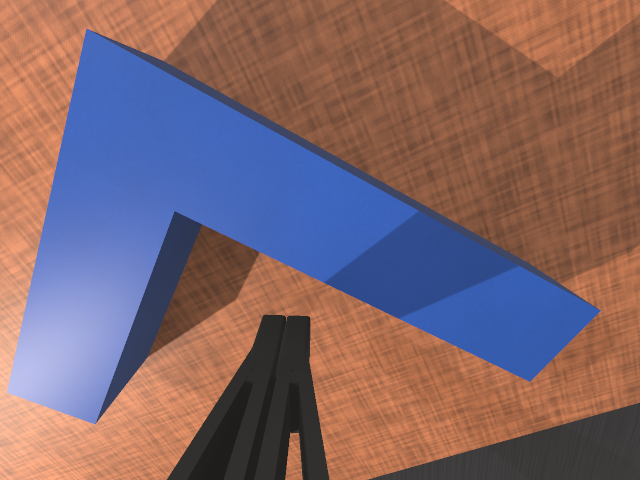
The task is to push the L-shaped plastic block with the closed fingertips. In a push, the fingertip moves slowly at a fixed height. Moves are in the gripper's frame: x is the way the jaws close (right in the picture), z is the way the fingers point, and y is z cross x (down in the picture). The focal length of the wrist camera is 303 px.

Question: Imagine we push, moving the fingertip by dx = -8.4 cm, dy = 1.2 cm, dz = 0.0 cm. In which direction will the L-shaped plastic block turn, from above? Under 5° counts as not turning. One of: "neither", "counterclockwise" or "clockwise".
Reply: clockwise

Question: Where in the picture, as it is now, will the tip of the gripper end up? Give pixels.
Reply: (26, 356)

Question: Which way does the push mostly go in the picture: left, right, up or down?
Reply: left

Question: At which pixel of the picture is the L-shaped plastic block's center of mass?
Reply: (256, 246)

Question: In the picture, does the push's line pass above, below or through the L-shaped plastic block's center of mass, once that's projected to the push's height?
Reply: Below it

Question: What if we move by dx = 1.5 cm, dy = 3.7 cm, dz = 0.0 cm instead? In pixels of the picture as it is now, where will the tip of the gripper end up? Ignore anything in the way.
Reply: (331, 424)

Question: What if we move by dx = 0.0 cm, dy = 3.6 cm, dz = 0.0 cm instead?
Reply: (289, 421)

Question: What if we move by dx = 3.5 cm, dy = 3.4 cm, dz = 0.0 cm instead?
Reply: (389, 420)
